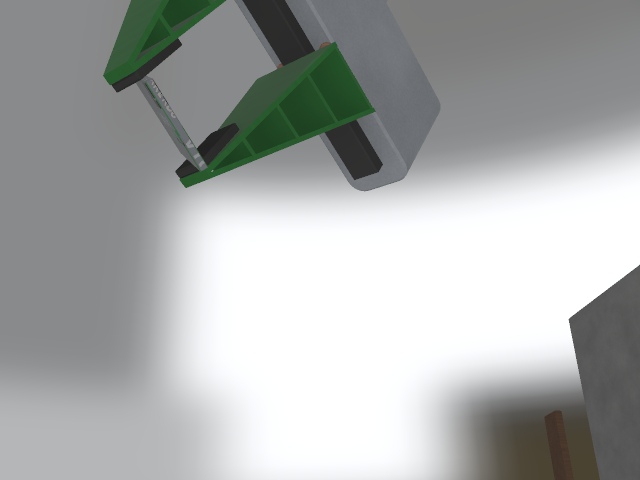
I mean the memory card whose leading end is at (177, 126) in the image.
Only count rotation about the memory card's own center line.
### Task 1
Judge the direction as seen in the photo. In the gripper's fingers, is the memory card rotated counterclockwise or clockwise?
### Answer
clockwise
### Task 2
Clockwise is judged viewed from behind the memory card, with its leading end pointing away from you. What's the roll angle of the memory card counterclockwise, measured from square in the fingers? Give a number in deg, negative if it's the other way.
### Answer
3
